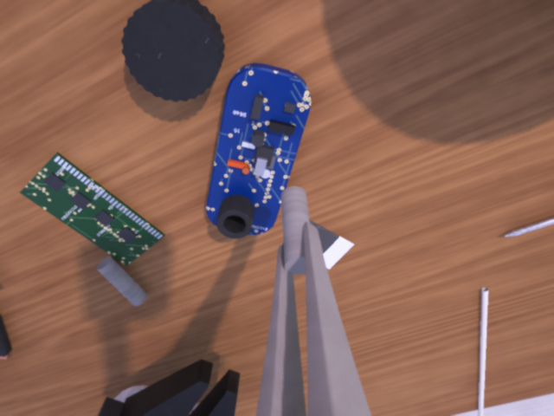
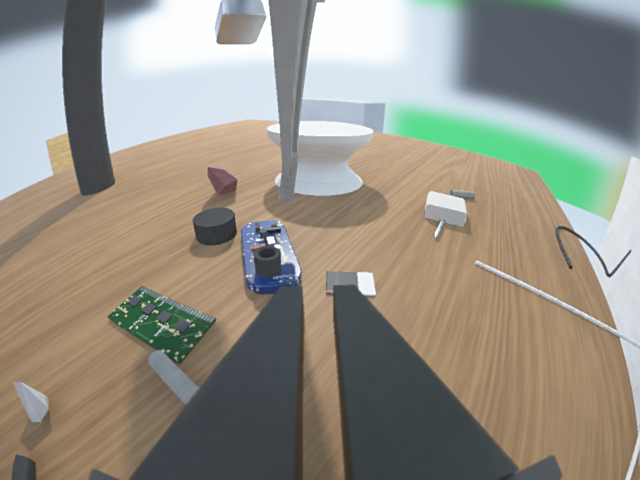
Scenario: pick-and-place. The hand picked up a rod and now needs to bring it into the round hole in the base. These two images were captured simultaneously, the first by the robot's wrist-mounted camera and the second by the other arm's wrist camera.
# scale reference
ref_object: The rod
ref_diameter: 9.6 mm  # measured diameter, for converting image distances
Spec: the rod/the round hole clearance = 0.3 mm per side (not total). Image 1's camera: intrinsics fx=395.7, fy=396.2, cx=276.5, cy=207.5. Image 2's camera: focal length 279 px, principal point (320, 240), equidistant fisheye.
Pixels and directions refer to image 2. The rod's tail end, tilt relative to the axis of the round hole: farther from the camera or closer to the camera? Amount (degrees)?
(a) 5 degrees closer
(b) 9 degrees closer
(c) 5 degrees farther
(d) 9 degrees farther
b

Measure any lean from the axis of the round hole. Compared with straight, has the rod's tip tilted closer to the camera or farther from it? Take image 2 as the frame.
Farther from the camera.

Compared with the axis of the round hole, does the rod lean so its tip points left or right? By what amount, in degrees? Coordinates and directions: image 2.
Left, 6 degrees

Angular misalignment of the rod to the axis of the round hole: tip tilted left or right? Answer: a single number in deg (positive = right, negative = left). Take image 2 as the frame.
-6

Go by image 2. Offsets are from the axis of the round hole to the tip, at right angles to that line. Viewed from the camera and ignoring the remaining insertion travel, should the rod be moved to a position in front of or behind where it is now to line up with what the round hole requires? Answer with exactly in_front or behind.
in_front

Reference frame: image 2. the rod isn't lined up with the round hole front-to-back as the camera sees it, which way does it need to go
forward, toward the camera
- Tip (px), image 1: (293, 195)
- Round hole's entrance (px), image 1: (234, 225)
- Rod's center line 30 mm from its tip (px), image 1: (299, 261)
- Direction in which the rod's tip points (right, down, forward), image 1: [-0.03, -0.72, 0.69]
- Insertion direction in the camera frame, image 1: [0.01, -0.57, 0.82]
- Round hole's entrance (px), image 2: (266, 252)
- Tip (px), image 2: (286, 198)
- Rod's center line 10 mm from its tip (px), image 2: (287, 185)
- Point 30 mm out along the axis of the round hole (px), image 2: (263, 205)
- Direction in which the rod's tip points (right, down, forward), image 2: [-0.16, 0.76, 0.62]
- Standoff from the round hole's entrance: 18 mm
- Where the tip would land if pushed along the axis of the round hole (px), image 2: (286, 222)
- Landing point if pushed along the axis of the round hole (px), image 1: (292, 171)

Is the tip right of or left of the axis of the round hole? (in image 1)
Right

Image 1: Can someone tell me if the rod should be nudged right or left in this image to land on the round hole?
It should be nudged left.

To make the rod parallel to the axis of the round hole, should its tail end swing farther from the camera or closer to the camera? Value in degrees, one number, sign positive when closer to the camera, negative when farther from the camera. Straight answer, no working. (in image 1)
11

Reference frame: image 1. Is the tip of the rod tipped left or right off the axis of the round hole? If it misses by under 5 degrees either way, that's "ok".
ok
